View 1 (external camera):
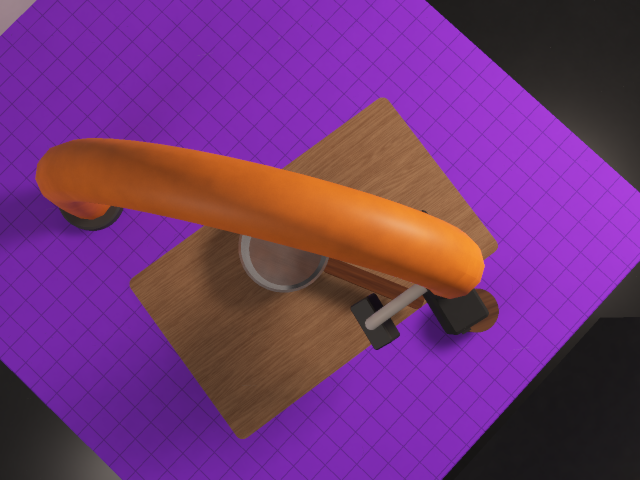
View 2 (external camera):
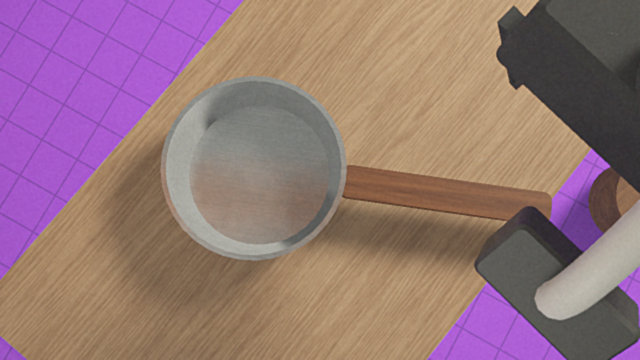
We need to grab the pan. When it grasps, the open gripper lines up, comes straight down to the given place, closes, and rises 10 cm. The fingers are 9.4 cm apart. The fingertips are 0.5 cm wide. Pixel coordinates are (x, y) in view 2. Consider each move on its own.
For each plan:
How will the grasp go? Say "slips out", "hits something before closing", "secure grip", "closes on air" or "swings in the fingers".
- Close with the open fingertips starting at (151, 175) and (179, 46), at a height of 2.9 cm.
closes on air
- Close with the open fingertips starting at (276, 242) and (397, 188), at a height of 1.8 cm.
hits something before closing
